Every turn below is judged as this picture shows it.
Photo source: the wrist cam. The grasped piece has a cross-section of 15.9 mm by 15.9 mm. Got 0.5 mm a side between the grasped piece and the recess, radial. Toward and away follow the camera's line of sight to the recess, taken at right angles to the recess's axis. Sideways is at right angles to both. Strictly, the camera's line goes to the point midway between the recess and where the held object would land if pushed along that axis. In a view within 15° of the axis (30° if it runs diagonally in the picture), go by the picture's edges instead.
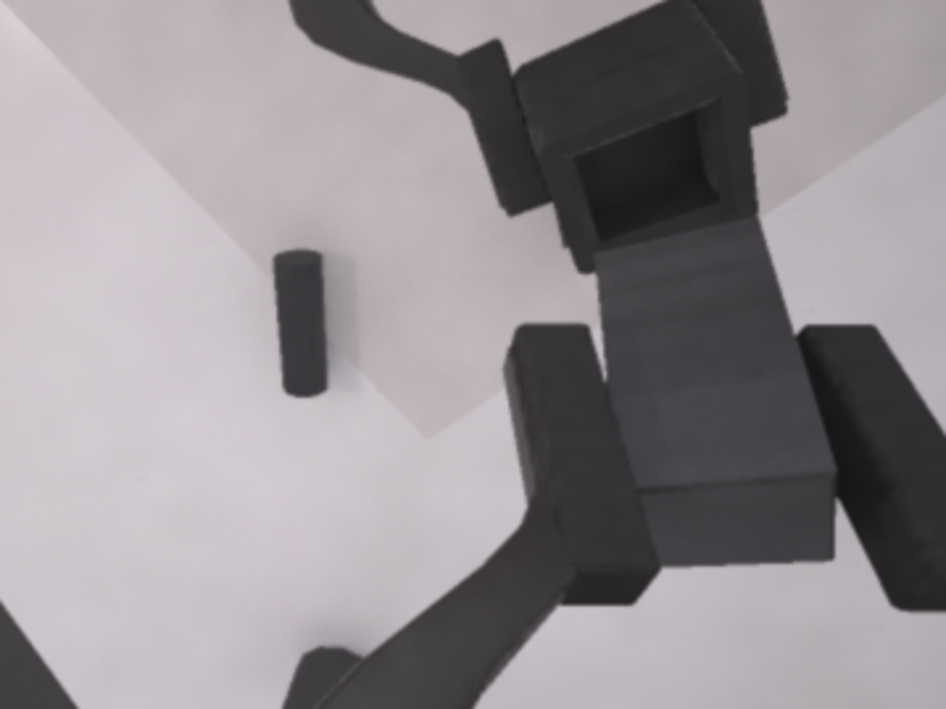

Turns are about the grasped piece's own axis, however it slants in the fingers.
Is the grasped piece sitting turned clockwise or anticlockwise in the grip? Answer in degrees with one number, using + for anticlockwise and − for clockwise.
26

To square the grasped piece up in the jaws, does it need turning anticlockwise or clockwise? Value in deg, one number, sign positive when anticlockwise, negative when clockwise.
-26
